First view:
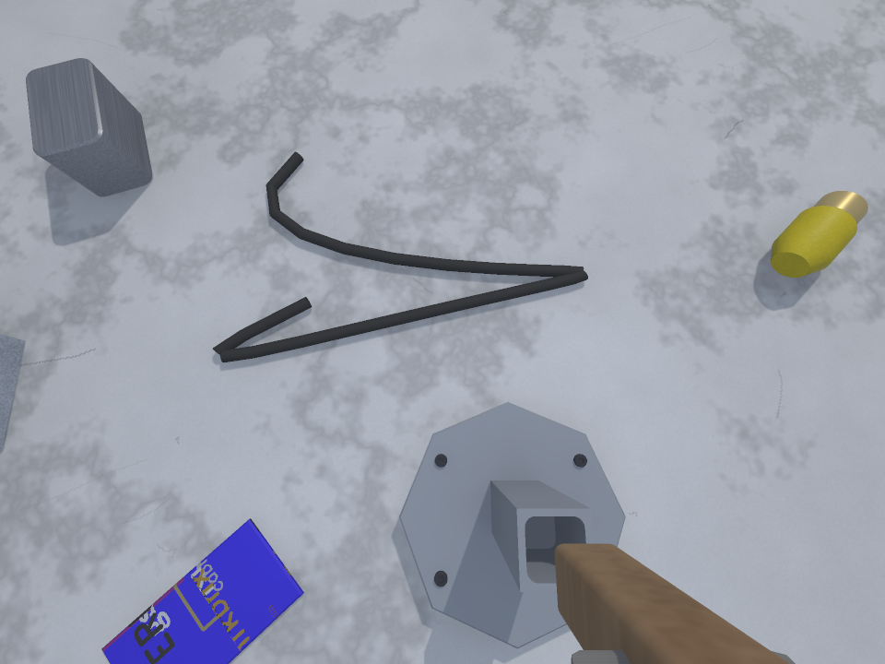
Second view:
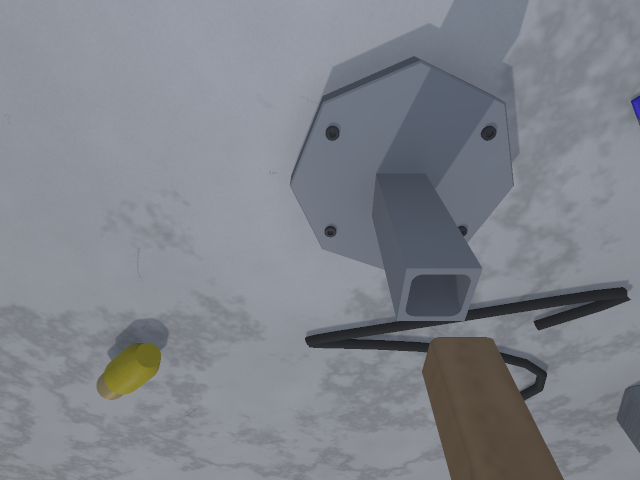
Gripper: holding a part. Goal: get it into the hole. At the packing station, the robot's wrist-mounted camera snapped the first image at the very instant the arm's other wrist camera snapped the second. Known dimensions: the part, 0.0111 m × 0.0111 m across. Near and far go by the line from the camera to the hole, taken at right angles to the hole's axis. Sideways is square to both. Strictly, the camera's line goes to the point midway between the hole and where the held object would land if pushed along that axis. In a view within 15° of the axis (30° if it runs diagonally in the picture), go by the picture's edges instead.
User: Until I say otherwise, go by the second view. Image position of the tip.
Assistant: (455, 355)
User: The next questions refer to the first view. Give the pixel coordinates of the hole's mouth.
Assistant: (556, 549)
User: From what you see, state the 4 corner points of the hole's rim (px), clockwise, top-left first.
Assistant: (524, 516), (584, 516), (589, 583), (527, 583)
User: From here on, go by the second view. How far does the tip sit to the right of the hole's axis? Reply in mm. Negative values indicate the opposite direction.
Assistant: -0.8
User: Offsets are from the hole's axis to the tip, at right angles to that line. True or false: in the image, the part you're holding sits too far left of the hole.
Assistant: True
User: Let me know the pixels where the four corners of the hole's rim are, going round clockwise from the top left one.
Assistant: (412, 274), (473, 274), (459, 316), (404, 316)
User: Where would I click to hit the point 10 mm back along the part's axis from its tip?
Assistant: (476, 410)
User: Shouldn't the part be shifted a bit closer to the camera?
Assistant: No
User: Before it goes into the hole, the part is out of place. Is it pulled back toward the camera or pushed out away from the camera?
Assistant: Pulled back
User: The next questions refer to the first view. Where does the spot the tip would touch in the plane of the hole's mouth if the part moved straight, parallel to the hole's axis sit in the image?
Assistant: (561, 551)
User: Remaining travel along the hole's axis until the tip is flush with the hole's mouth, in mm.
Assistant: 15.6 mm
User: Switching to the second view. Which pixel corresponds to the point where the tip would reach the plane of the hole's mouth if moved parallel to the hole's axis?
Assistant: (432, 295)
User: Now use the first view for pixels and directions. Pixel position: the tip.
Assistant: (588, 579)
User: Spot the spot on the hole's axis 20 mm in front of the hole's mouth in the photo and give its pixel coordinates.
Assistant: (591, 586)
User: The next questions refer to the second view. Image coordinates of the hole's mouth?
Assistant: (437, 296)
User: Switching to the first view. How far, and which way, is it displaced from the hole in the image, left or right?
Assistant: 1.0 mm right
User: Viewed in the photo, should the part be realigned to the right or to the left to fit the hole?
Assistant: Left
